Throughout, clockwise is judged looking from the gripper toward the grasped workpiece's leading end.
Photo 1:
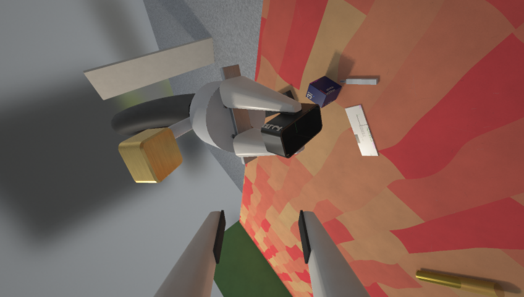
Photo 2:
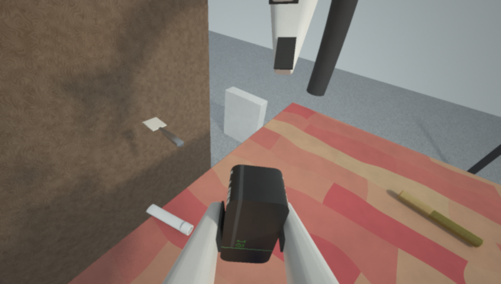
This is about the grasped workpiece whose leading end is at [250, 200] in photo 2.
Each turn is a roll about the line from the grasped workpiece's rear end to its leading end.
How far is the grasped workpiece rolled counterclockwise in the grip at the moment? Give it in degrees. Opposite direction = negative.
-8
